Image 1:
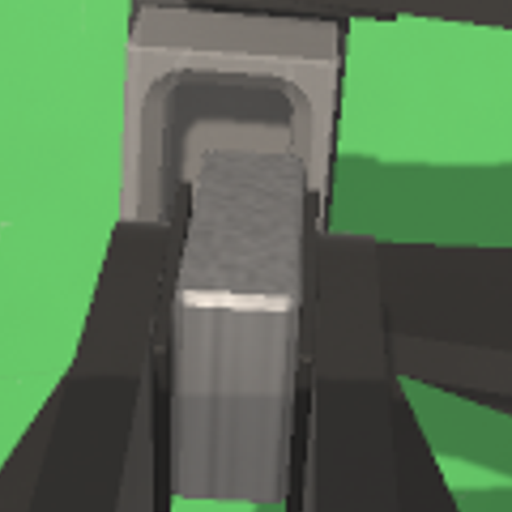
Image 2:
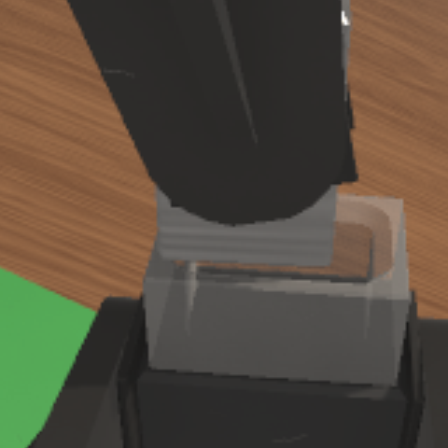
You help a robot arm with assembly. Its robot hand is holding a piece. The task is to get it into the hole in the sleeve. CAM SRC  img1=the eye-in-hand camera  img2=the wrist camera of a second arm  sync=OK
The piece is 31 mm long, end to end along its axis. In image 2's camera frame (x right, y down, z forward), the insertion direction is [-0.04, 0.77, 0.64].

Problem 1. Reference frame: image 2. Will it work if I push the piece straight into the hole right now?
Not yet. Move the piece 4 mm to the right and 3 mm further from the camera. Then guide it straight in.
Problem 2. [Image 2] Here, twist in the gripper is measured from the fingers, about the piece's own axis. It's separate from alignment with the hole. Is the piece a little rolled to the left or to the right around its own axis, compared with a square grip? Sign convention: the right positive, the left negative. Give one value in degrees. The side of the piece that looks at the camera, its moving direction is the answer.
0
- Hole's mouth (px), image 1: (221, 200)
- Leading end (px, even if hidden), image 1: (249, 241)
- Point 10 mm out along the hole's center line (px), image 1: (215, 243)
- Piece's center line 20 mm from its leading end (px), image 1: (239, 340)
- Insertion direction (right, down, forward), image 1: [0.03, -0.39, 0.92]
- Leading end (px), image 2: (247, 243)
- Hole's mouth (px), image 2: (281, 234)
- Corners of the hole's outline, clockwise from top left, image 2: (195, 199), (374, 211), (376, 274), (180, 260)
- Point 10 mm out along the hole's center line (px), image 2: (284, 164)
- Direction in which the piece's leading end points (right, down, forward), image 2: [-0.04, 0.77, 0.64]
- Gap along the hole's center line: 1 mm
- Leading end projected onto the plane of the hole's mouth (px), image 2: (247, 248)
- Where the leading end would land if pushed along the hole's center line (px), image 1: (250, 238)
